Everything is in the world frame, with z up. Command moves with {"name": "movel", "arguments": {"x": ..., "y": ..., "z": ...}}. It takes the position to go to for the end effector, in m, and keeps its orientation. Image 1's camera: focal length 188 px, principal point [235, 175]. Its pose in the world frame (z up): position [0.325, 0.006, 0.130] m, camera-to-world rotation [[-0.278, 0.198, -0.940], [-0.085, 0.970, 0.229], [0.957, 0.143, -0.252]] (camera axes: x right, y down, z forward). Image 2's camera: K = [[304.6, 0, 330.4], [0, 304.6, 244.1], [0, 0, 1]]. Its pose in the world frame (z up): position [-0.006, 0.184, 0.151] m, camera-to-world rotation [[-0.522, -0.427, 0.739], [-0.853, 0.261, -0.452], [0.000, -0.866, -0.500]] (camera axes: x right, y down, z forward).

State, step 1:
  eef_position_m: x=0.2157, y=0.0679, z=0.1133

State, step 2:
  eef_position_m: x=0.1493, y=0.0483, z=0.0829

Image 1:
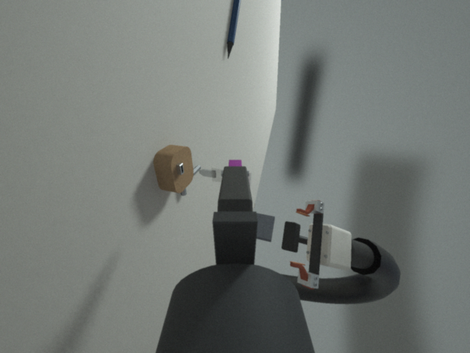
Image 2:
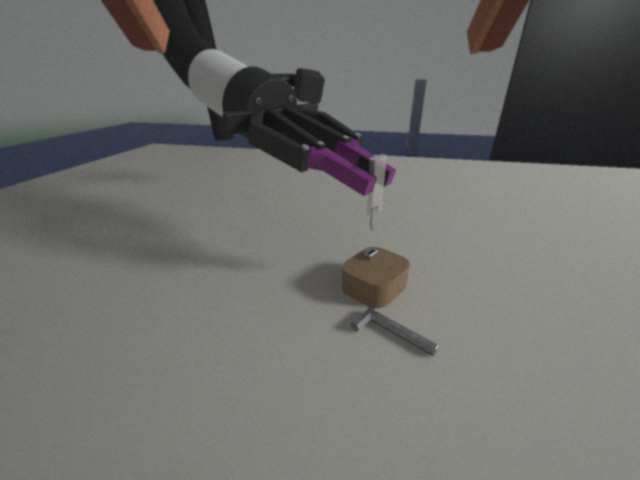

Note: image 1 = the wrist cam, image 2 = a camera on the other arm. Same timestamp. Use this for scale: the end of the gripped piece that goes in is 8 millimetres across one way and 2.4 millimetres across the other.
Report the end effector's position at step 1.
x=0.2157, y=0.0679, z=0.1133

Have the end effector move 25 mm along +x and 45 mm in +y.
{"name": "movel", "arguments": {"x": 0.1743, "y": 0.0933, "z": 0.0829}}
